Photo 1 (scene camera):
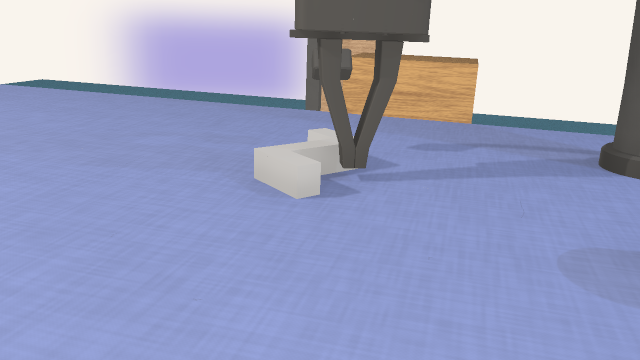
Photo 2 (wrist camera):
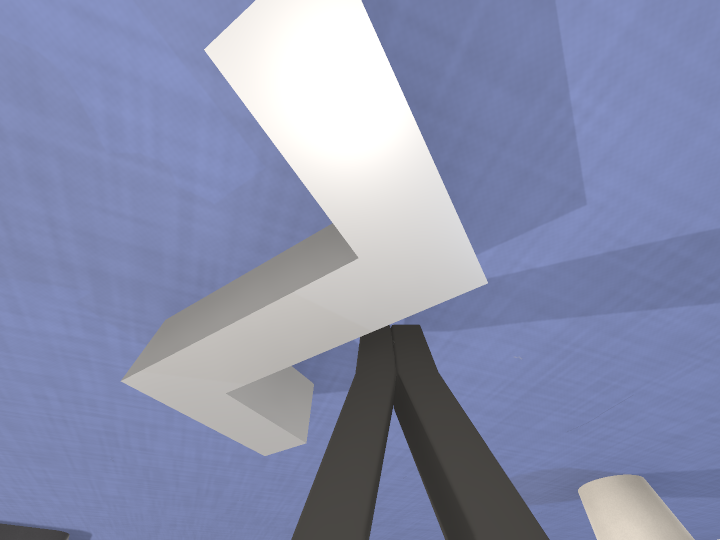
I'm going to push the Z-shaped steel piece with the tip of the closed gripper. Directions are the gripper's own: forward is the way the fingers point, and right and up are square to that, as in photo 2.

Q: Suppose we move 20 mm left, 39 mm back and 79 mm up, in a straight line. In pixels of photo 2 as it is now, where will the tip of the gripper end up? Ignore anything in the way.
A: (235, 93)

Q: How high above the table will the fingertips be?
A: 51 mm

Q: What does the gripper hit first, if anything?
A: The Z-shaped steel piece
